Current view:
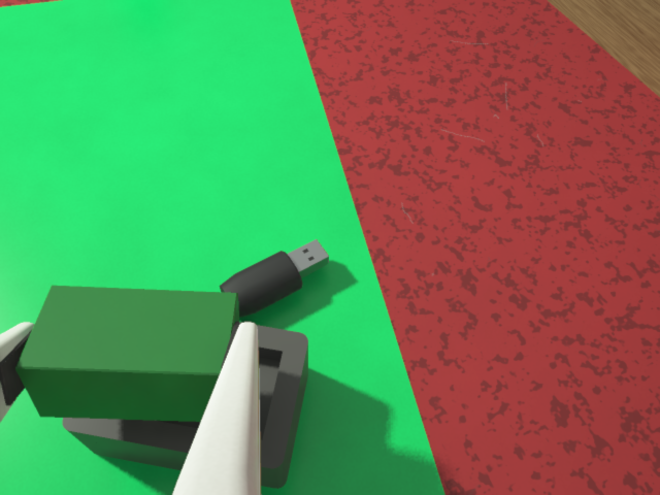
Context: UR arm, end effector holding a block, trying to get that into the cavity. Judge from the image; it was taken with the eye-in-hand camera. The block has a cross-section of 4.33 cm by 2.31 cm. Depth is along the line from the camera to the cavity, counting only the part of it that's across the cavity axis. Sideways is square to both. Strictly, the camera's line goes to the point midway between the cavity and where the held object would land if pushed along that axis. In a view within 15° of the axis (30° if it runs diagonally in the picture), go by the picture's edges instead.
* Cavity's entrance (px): [190, 379]
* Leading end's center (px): [147, 377]
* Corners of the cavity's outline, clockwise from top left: [126, 324], [282, 351], [262, 440], [92, 408]
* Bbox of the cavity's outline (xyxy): [92, 324, 282, 440]
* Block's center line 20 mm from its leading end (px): [134, 327]
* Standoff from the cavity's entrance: 0.0116 m
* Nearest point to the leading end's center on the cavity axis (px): [182, 362]
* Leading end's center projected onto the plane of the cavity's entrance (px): [157, 393]
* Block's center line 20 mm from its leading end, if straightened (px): [125, 344]
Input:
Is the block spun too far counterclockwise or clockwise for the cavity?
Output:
Counterclockwise
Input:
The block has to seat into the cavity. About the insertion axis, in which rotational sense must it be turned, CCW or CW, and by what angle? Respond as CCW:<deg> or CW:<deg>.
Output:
CW:10
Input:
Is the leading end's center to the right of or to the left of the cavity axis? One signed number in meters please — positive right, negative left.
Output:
-0.0091
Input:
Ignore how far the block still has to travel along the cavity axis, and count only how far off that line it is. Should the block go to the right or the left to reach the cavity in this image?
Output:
The right
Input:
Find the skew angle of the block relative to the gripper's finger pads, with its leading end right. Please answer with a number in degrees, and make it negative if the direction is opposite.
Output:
-4
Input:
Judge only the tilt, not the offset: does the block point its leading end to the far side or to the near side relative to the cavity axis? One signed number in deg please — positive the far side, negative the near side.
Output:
-9
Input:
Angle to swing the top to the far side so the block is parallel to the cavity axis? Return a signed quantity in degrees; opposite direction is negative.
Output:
-9
